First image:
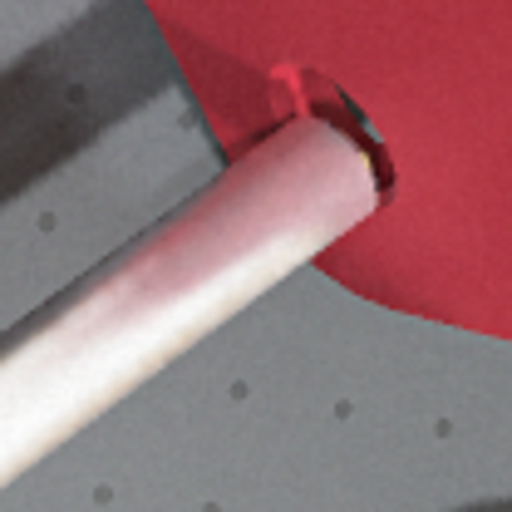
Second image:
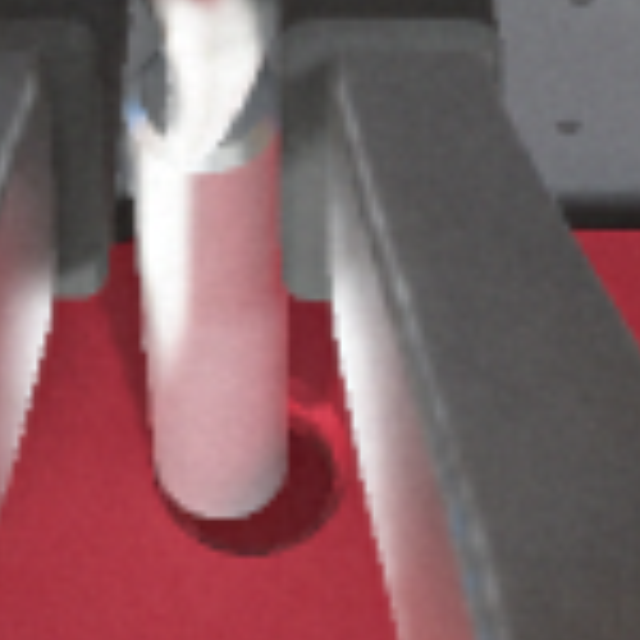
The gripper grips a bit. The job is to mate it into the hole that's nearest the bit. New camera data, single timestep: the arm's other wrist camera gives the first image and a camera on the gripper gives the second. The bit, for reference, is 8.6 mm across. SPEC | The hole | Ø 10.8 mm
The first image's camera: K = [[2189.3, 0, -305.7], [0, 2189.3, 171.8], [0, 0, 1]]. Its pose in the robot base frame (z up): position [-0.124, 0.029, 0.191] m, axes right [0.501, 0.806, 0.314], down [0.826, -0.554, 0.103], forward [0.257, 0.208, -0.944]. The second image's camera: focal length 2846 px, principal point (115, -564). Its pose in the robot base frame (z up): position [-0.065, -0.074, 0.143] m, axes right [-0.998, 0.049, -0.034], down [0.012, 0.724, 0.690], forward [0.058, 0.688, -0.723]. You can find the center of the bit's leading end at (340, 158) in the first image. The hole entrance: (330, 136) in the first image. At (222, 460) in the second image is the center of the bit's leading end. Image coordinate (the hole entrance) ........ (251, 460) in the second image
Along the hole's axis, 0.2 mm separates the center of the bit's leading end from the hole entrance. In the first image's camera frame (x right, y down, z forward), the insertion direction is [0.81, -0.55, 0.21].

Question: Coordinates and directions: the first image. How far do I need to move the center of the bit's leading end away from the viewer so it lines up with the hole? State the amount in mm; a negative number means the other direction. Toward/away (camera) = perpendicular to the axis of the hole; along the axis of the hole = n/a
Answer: -1
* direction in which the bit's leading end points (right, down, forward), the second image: [0.05, 0.72, 0.69]
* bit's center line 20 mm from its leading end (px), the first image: (128, 316)
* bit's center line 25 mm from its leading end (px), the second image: (212, 256)
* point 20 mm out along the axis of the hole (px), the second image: (245, 299)
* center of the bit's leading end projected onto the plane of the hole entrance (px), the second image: (222, 461)
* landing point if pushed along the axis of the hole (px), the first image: (342, 157)
